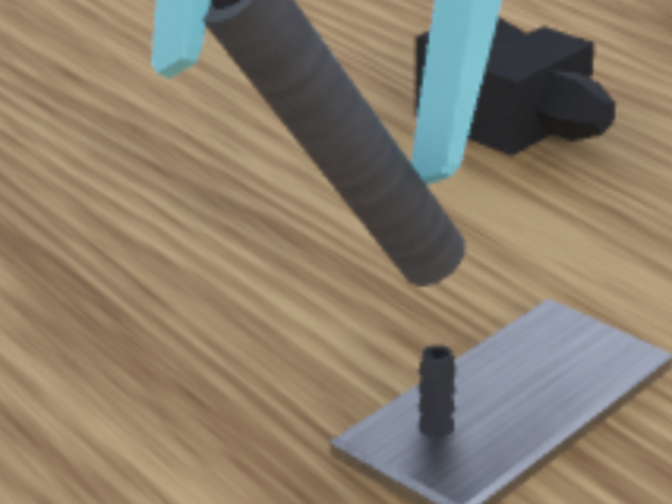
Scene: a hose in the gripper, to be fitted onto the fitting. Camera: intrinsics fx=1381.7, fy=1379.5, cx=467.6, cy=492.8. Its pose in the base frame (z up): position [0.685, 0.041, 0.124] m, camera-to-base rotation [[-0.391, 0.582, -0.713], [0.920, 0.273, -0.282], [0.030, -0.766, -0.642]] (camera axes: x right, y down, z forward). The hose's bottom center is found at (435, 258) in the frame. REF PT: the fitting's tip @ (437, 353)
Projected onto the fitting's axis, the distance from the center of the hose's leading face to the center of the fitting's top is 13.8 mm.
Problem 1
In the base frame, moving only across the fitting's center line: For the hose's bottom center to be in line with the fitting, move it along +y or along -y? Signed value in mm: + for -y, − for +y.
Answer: -1.2
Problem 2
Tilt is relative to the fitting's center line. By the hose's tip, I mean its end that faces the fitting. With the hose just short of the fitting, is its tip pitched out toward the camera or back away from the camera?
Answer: Back away from the camera
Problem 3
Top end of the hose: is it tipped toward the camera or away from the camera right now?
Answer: toward
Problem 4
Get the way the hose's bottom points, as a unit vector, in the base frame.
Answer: [-0.42, 0.34, -0.84]
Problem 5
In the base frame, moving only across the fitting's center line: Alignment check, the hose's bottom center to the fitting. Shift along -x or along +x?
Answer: +x
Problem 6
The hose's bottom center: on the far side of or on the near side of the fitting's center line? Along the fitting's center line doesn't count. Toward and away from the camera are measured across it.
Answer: far side
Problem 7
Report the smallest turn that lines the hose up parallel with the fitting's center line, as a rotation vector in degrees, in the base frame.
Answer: [-20, -25, 0]
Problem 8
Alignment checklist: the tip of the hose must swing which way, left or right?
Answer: left
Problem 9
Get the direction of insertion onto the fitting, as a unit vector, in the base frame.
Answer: [0.00, 0.00, -1.00]
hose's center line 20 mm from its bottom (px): (357, 156)
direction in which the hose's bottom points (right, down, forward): [0.45, 0.49, 0.75]
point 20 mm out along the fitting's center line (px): (440, 222)
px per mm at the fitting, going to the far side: 4.1
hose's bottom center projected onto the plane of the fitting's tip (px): (433, 346)
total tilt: 32 degrees
